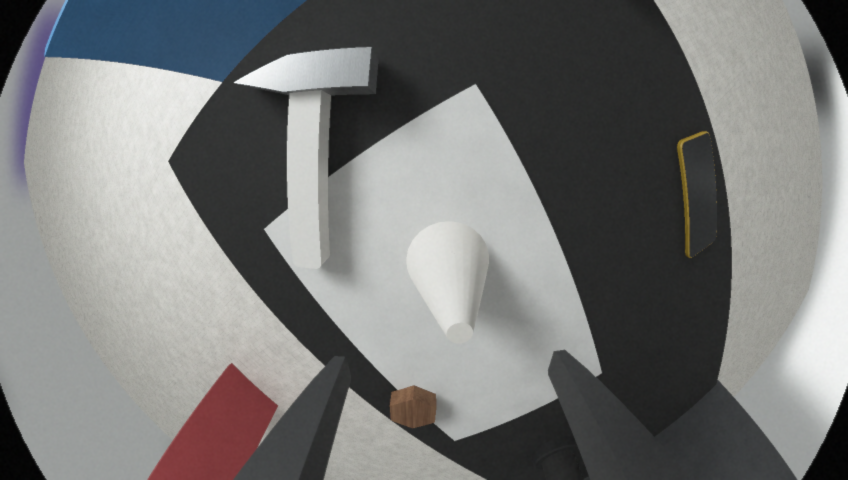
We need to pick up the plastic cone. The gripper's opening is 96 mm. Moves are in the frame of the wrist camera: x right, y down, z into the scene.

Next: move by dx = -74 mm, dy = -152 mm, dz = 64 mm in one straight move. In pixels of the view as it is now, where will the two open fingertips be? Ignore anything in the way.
[282, 120] and [404, 106]

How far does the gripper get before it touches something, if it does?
All the way

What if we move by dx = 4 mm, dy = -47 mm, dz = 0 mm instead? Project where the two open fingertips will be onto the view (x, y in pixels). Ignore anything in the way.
[352, 268] and [565, 264]

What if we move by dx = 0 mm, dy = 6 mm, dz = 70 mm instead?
[374, 332] and [509, 330]
